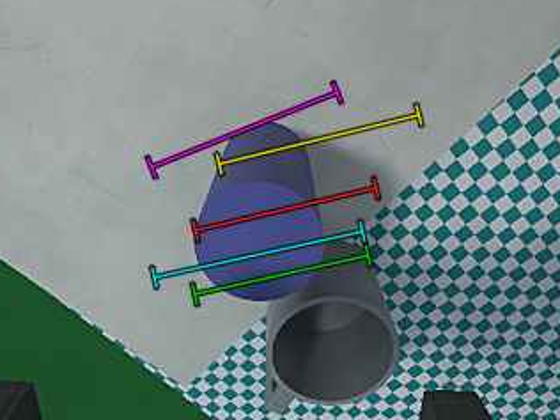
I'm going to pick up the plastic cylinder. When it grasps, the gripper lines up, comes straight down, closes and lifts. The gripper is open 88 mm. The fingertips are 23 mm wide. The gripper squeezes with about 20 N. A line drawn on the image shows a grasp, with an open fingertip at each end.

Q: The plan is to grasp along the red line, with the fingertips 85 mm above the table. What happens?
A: It's held firmly, and lifts cleanly.
